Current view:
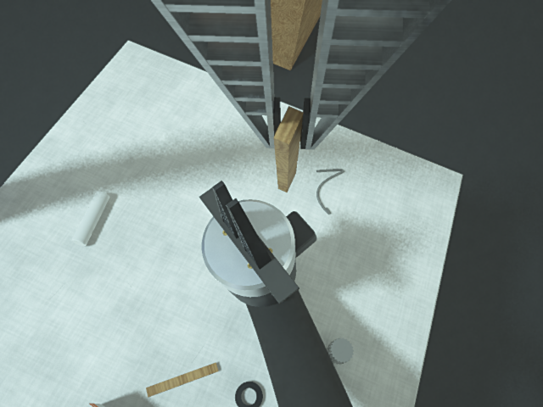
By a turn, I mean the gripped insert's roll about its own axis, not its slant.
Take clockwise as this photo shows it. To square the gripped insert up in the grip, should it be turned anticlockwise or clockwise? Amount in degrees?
22° anticlockwise

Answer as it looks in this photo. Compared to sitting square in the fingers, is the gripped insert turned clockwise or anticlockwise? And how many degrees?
22° clockwise

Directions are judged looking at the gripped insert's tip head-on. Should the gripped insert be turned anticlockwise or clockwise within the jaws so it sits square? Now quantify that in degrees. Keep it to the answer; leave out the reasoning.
22° clockwise

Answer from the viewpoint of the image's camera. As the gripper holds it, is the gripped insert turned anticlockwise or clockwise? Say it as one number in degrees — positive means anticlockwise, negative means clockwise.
-22
